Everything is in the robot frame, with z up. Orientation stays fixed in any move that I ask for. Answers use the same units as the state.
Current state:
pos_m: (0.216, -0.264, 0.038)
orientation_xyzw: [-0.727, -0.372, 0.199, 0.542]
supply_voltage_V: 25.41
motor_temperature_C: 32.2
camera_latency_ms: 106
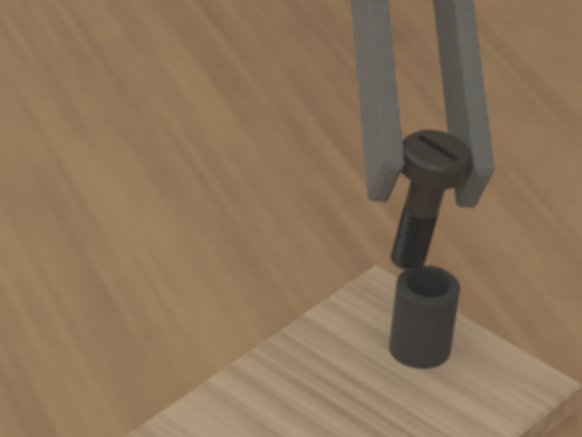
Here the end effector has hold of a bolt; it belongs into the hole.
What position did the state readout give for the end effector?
(0.216, -0.264, 0.038)

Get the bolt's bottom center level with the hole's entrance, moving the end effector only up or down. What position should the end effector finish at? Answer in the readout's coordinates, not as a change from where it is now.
(0.216, -0.264, 0.036)
